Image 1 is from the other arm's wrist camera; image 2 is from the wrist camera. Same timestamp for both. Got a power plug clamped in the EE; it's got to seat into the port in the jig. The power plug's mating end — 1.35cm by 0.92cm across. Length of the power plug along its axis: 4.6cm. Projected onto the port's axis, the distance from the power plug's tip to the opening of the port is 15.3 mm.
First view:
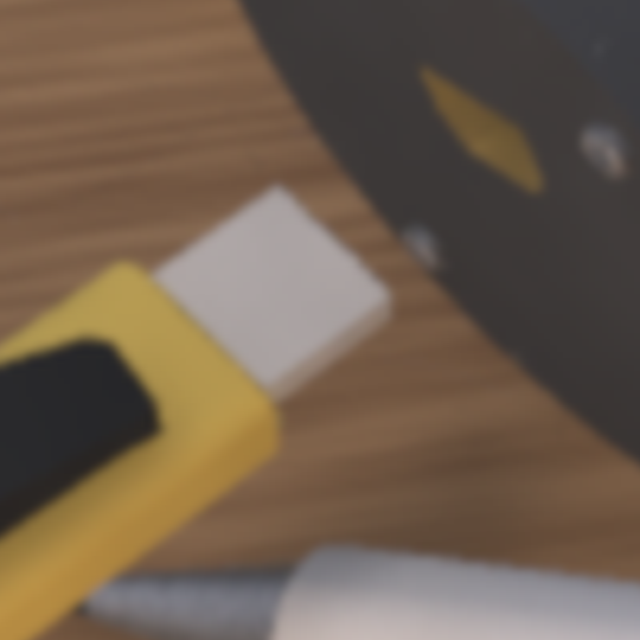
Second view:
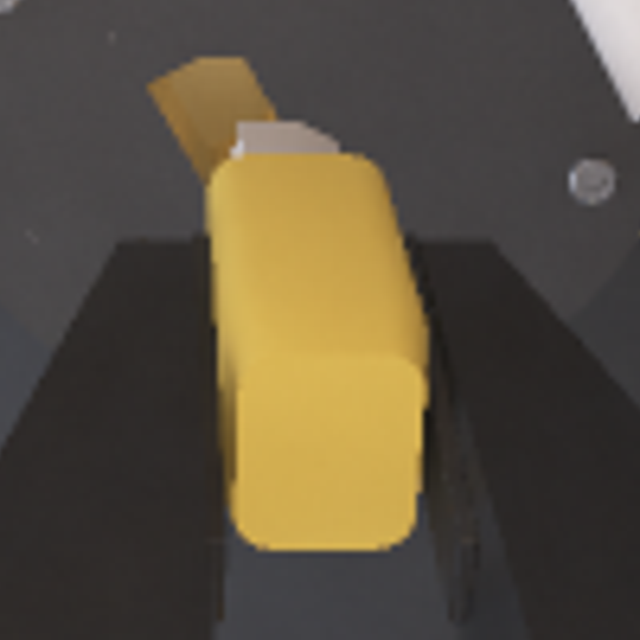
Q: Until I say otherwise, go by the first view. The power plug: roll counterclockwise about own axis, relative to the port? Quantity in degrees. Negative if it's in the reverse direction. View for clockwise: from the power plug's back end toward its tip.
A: -29
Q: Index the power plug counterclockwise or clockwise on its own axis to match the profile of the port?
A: counterclockwise
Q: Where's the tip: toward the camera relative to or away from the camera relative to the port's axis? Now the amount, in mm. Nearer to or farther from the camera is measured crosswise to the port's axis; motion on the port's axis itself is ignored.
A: 5.0 mm away
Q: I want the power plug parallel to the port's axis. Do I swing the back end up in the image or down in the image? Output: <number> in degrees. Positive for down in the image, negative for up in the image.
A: 0
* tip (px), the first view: (336, 258)
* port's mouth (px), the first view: (486, 135)
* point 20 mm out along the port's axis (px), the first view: (294, 274)
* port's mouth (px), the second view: (222, 120)
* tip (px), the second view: (284, 188)
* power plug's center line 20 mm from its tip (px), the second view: (300, 286)
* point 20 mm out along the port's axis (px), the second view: (231, 203)
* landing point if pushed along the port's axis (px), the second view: (273, 125)
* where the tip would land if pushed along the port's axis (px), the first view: (480, 153)
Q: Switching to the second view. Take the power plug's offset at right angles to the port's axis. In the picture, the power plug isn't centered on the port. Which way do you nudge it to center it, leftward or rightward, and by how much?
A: Leftward, 4.9 mm
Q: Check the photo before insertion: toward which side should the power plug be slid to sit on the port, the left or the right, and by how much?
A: The left, 4.9 mm
